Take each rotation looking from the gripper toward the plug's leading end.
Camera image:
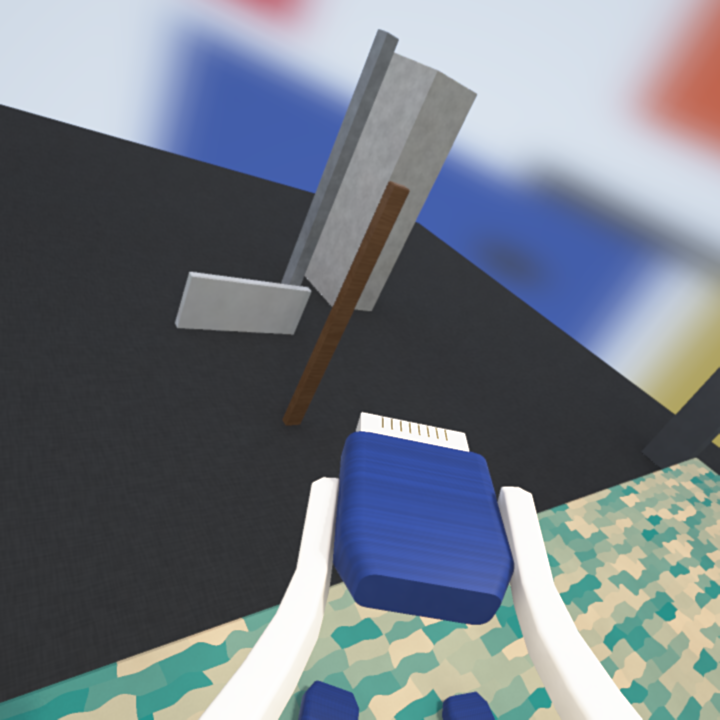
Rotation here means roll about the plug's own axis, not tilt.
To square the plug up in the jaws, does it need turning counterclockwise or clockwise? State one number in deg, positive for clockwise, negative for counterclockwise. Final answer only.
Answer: -13
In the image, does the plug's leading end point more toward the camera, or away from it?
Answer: away
